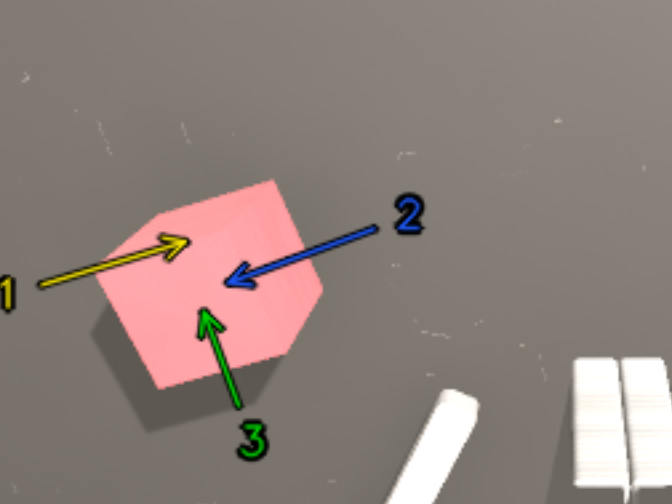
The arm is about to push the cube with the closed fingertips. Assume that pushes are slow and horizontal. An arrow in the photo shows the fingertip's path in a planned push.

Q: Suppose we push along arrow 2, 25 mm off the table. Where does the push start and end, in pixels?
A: From (374, 228) to (229, 282)

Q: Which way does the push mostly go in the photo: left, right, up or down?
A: left

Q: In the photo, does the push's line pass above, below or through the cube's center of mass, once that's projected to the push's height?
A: Through it

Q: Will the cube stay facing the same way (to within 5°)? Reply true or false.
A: true
